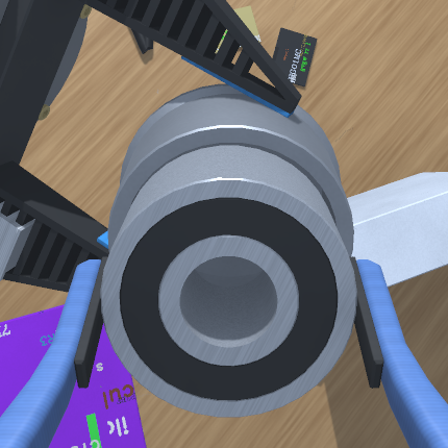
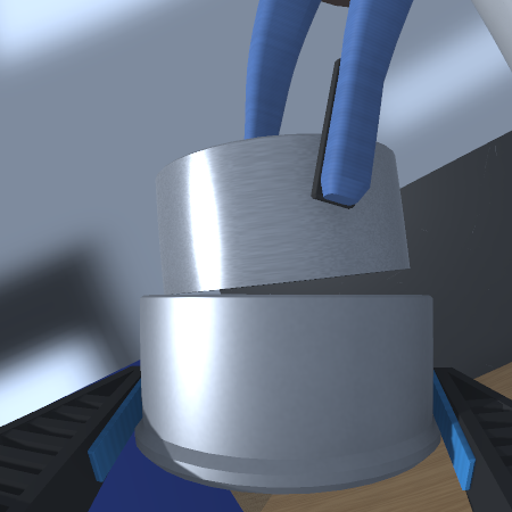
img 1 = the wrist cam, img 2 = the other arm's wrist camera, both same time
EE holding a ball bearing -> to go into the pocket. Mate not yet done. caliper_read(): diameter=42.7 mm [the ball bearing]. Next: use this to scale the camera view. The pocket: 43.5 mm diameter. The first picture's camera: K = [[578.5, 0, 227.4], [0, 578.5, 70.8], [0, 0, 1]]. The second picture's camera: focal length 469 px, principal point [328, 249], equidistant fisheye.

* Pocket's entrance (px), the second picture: [286, 298]
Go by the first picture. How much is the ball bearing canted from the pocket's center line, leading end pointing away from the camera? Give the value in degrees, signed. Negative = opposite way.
7
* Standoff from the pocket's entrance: 2.7 mm
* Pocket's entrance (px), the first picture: [230, 241]
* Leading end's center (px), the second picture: [287, 282]
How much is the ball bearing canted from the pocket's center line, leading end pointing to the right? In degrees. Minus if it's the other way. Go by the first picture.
0
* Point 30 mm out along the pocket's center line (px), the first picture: [231, 347]
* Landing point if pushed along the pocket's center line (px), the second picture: [287, 297]
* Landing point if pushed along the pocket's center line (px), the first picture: [229, 241]
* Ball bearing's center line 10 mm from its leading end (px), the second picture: [281, 225]
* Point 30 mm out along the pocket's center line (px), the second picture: [287, 134]
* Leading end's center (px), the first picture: [229, 249]
